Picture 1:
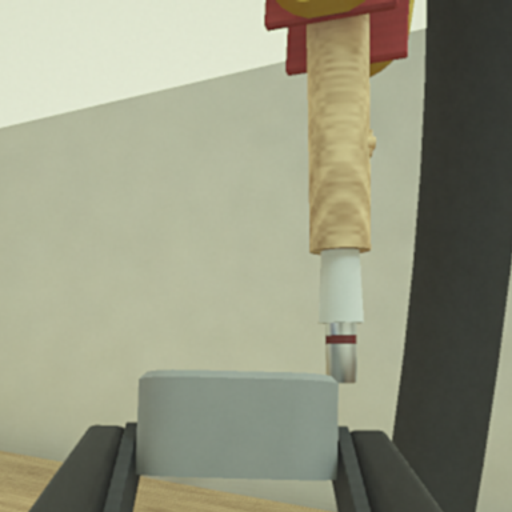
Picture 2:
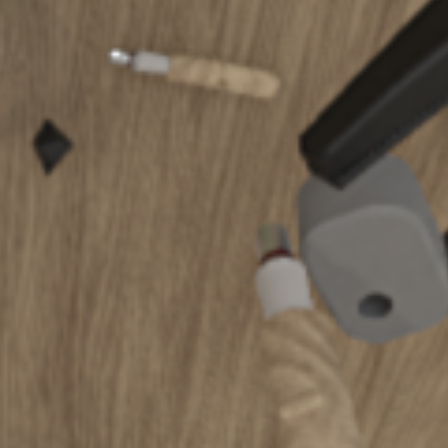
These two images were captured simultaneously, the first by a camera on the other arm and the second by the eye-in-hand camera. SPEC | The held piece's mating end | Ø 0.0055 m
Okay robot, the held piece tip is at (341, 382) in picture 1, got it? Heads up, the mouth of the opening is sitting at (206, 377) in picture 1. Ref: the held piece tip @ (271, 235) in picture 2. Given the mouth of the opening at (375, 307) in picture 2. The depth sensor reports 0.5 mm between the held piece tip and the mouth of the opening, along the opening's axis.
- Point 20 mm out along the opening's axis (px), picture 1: (209, 259)
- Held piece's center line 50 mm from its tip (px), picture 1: (338, 97)
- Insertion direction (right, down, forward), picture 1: [-0.03, 1.00, -0.06]
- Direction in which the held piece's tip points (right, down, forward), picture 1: [0.02, 1.00, 0.06]
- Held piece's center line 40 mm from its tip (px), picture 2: (314, 418)
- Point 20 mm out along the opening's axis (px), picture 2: (387, 391)
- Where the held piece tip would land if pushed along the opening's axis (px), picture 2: (271, 233)
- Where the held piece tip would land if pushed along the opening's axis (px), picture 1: (341, 385)
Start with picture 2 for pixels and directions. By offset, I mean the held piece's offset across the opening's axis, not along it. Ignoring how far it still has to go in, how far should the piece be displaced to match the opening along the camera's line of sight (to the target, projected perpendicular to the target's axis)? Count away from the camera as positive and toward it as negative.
+19 mm
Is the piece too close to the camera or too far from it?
Too close
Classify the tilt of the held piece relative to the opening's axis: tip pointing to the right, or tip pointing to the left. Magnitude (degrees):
Left, 7.0°
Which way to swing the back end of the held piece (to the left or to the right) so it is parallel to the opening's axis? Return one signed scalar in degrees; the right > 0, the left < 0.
-7.0
